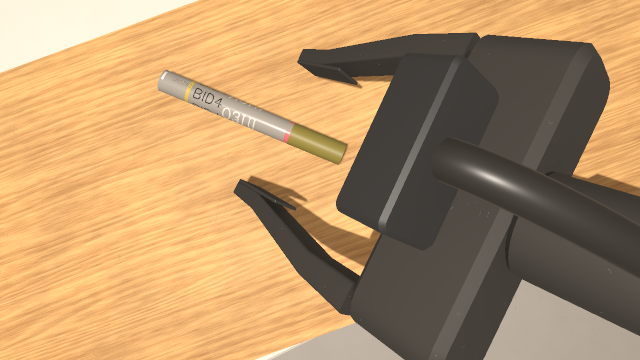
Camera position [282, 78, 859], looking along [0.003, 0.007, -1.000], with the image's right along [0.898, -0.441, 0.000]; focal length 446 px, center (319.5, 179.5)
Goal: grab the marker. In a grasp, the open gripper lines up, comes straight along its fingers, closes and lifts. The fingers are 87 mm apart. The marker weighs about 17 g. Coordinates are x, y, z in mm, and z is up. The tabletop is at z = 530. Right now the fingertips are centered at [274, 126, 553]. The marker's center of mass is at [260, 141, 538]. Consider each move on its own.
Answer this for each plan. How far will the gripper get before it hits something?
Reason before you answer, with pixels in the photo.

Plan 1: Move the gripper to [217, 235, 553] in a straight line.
Path of the gripper's tip: [278, 126] to [134, 20]
Height above the table: 23 mm to 23 mm
Nothing is in the way.
Answer: All the way

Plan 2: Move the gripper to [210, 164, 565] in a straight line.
Path of the gripper's tip: [278, 126] to [164, 114]
Height above the table: 23 mm to 35 mm
Nothing is in the way.
Answer: All the way

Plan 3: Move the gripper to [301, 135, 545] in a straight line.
Path of the gripper's tip: [278, 126] to [307, 98]
Height above the table: 23 mm to 15 mm
Nothing is in the way.
Answer: All the way
